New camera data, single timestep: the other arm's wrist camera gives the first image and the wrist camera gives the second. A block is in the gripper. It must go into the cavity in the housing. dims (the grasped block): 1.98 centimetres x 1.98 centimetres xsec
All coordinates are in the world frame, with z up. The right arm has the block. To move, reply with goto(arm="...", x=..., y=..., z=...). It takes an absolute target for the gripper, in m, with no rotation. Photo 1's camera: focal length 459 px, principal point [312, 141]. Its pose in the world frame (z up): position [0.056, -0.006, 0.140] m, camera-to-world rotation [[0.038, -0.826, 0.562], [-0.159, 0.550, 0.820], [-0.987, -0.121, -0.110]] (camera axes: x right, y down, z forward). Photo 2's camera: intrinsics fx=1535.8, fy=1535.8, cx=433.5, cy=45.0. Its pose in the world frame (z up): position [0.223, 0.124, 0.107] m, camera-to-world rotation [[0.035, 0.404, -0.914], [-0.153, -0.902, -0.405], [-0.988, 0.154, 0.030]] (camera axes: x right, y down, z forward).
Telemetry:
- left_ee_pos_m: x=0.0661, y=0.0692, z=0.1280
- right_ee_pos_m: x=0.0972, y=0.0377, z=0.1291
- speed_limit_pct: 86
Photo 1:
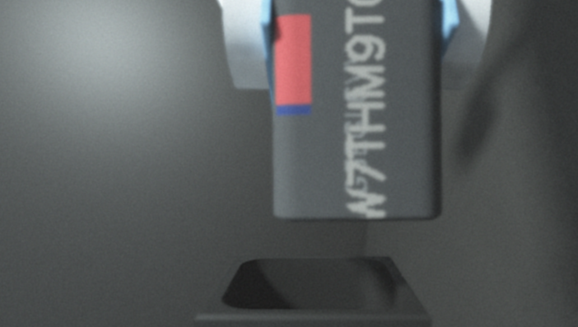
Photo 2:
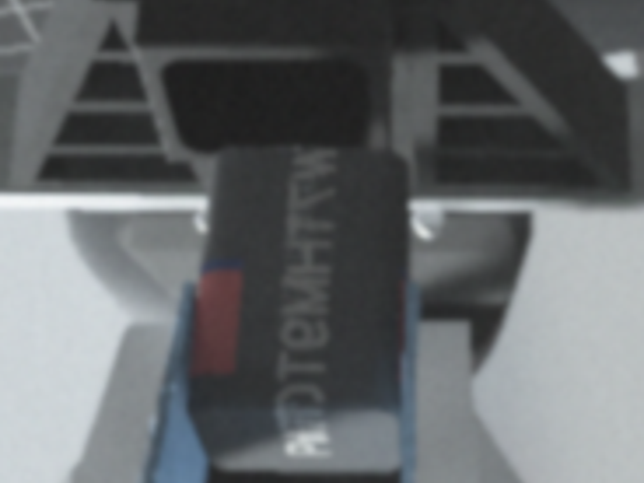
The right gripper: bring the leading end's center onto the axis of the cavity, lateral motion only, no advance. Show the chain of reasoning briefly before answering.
Now at x=0.0972, y=0.0377, z=0.1291
Move by x=-0.0002, y=0.0008, z=0.0052
x: 0.0972 - 0.0002 = 0.0970
y: 0.0377 + 0.0008 = 0.0385
z: 0.1291 + 0.0052 = 0.1343
Answer: goto(arm="right", x=0.0970, y=0.0385, z=0.1343)
